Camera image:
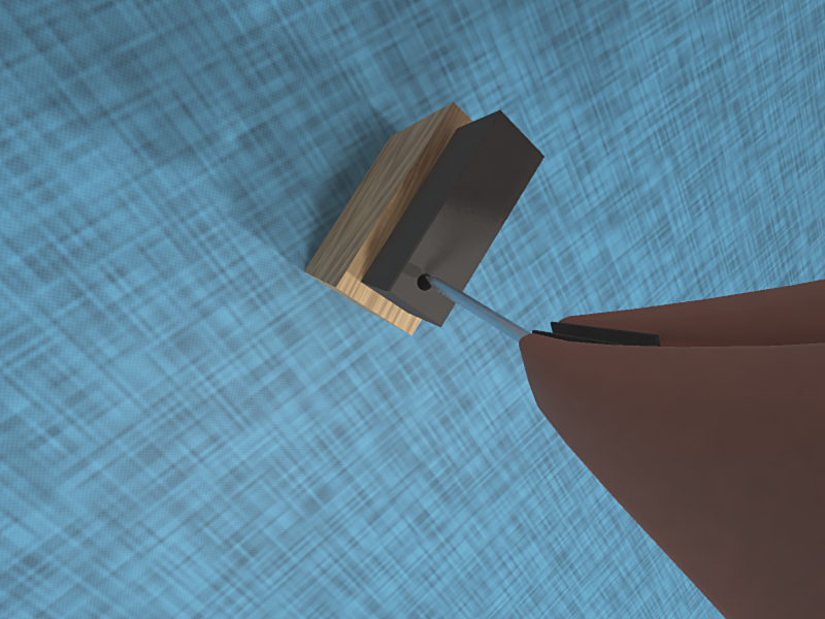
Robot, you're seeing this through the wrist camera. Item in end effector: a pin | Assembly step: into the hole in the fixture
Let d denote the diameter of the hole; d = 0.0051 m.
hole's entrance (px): x=425, y=282
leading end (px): x=426, y=276
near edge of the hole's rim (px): x=417, y=280
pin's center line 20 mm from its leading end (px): x=471, y=304
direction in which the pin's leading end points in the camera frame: [-0.56, -0.41, 0.72]
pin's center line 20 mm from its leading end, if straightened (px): x=460, y=284
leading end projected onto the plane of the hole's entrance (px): x=423, y=276

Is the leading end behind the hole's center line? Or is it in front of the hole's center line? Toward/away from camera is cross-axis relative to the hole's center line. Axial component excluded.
in front

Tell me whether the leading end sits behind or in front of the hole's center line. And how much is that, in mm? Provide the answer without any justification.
1.0 mm in front

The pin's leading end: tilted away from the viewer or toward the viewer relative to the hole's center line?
toward

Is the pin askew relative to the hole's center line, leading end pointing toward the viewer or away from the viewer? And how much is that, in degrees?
15.3 deg toward
